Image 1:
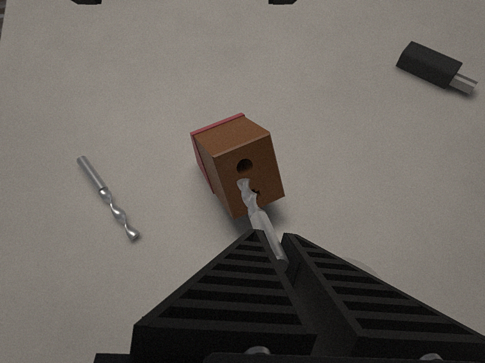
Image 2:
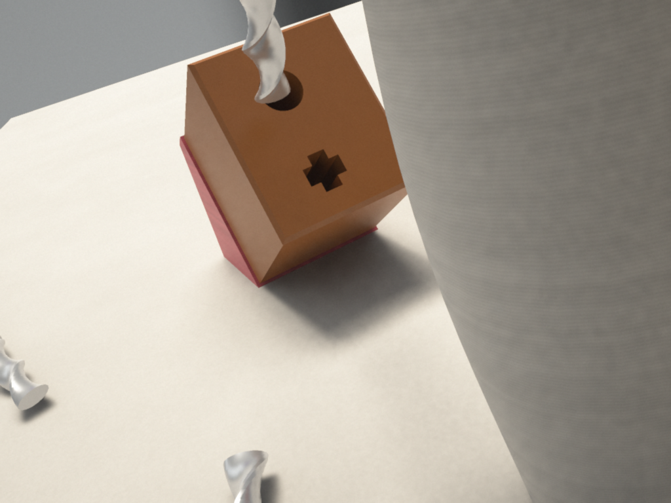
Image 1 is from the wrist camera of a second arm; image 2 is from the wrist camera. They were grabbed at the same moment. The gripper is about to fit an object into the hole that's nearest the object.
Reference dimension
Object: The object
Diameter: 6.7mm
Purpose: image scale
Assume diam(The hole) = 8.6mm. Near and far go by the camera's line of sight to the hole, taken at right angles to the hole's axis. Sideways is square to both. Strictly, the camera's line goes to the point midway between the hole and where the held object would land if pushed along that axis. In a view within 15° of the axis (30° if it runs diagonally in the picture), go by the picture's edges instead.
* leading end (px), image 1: [243, 181]
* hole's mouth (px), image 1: [244, 166]
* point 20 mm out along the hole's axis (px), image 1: [261, 182]
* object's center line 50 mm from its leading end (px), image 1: [266, 235]
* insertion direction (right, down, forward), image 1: [-0.36, -0.39, 0.85]
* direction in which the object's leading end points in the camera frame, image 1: [-0.15, -0.37, 0.92]
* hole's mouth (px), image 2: [281, 90]
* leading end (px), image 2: [272, 94]
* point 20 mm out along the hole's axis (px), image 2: [299, 33]
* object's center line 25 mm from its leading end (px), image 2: [257, 13]
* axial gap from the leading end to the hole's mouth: 7 mm
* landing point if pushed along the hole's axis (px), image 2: [267, 112]
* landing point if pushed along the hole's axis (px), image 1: [237, 175]
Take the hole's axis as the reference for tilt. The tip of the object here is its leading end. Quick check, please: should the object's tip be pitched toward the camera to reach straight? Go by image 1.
Yes
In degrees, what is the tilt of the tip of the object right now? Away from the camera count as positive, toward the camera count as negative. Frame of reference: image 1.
+10°
